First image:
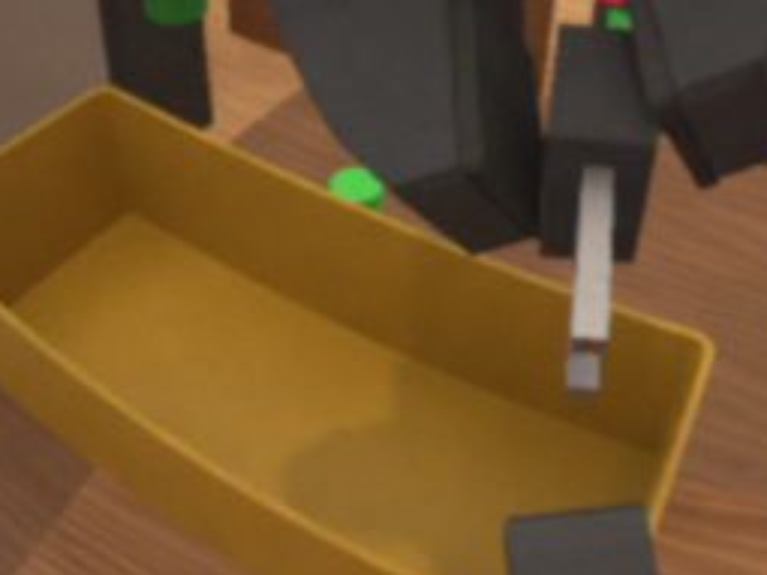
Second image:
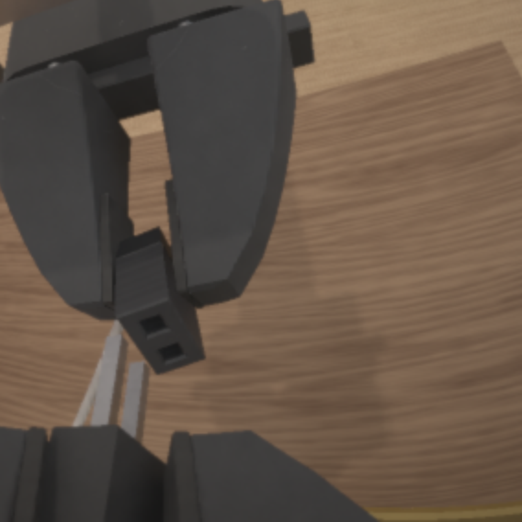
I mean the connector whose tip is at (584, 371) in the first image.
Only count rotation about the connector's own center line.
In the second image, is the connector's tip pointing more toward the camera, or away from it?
away
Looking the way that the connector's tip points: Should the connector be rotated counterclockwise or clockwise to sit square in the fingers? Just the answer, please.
clockwise
